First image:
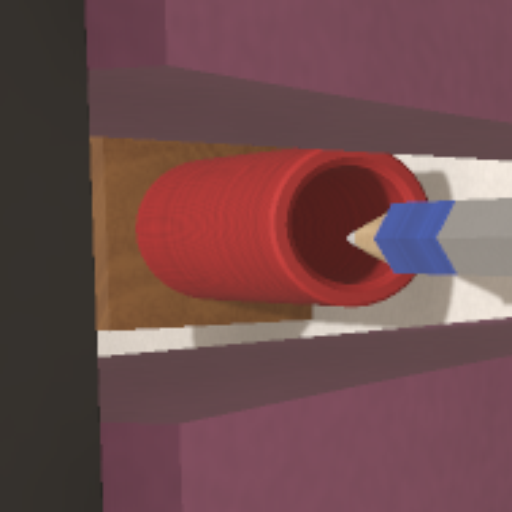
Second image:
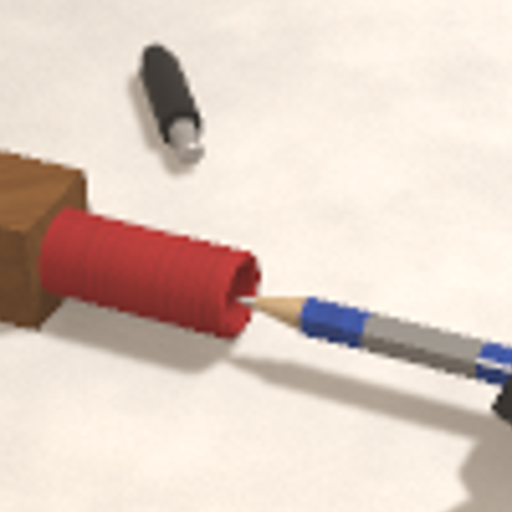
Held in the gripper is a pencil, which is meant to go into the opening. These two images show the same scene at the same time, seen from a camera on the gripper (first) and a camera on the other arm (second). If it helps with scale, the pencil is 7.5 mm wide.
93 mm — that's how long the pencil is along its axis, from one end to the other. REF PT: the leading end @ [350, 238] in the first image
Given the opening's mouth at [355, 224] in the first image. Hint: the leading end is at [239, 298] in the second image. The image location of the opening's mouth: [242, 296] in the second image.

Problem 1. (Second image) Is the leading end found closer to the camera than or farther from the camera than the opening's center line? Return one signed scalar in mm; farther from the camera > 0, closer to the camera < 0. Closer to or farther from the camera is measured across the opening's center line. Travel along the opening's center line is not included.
-1.4
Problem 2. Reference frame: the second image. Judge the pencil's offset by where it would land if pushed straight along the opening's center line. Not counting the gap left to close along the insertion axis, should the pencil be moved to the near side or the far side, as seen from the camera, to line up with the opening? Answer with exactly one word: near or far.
far
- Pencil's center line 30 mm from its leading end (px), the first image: [505, 237]
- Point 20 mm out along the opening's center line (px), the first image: [454, 221]
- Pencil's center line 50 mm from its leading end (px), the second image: [503, 366]
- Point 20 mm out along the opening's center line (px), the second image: [344, 322]
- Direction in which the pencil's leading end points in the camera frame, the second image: [-0.90, -0.24, 0.35]
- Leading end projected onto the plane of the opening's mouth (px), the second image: [238, 298]
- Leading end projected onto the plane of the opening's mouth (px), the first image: [350, 238]
